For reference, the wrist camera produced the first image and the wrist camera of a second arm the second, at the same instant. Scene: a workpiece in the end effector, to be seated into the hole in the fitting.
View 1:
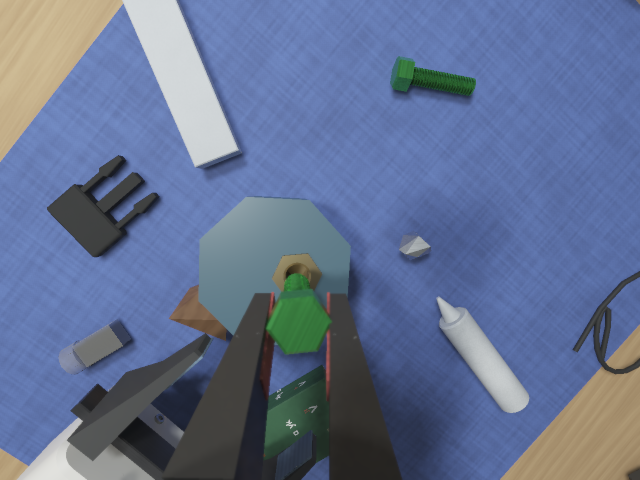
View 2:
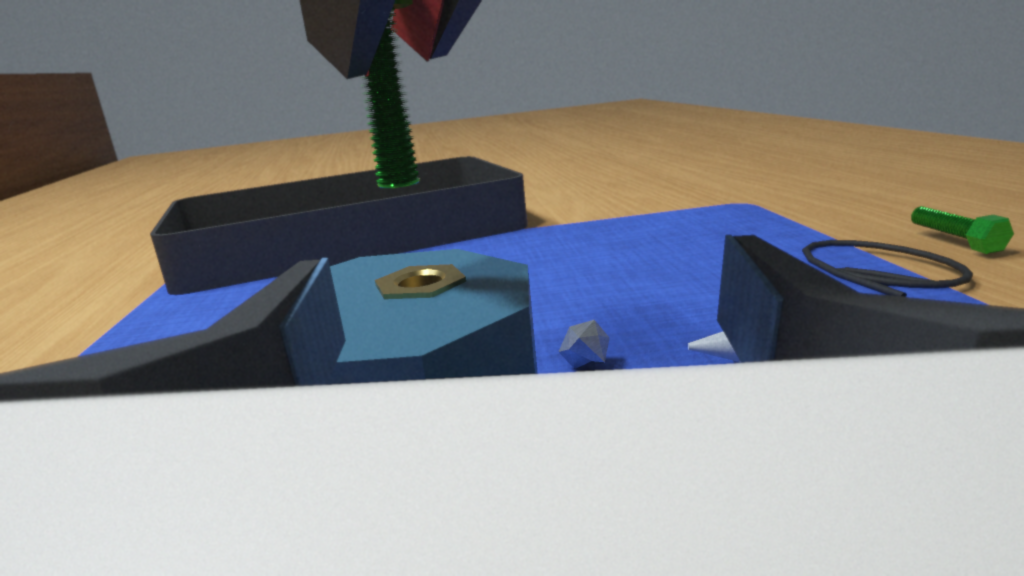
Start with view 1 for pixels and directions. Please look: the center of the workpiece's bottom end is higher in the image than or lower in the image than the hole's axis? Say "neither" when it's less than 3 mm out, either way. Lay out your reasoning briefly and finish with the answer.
Leading end at (296, 285), hole at (297, 276)
Gap along the axis ≈ 22.9 mm
Pushed straight in, it lands at (296, 272)
Its miss has a component of 3.5 px toward the top of the picture
Scale that way ≈ 2.17 px/mm
Offset = 3.5 / 2.17 = 1.6 mm
Answer: neither
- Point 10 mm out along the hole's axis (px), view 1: (297, 281)
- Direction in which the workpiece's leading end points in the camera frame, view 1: [-0.08, -0.12, 0.99]
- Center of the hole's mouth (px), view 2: (419, 278)
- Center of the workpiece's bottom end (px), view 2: (399, 183)
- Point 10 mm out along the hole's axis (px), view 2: (413, 238)
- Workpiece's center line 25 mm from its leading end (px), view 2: (381, 69)
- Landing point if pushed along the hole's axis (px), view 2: (413, 277)

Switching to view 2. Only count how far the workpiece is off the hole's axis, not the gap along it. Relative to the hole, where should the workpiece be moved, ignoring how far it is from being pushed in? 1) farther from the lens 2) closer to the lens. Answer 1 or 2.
2
